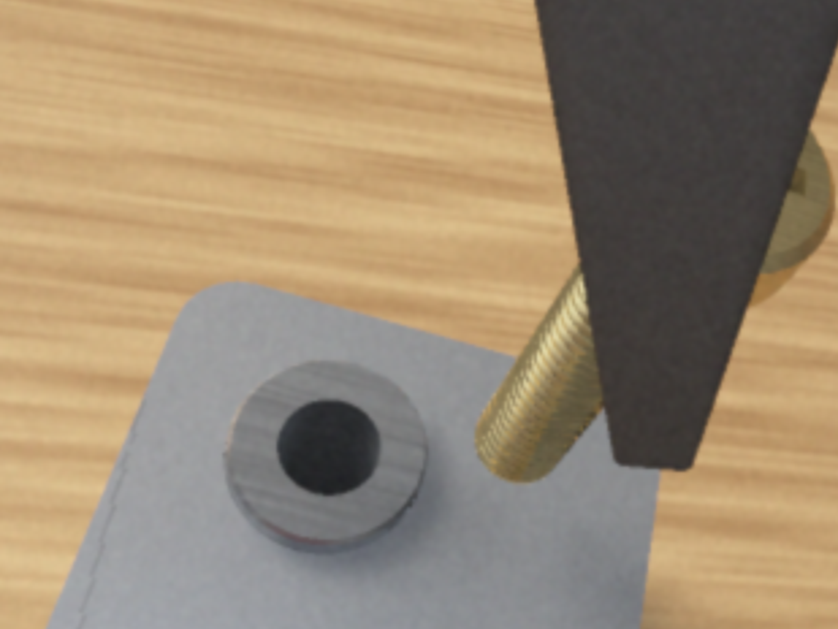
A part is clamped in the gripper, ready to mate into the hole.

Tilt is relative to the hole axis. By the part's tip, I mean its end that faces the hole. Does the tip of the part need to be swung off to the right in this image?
Yes.
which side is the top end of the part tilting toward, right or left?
right
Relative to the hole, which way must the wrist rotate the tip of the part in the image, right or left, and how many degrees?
Right, 3 degrees
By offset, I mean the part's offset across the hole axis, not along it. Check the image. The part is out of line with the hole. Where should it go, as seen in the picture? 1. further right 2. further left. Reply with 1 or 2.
2
